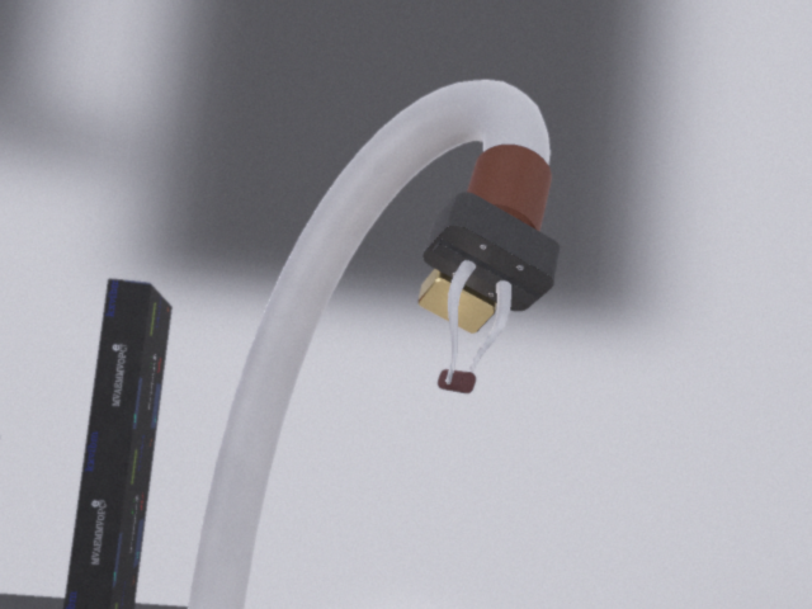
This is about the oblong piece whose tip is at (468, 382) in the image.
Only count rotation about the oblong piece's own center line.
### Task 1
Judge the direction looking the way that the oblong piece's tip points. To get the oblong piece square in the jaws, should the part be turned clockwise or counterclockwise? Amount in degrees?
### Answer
7° counterclockwise
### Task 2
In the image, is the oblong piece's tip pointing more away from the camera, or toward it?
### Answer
Toward
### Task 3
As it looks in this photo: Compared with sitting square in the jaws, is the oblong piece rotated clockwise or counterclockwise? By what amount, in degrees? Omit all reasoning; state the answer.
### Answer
7° counterclockwise
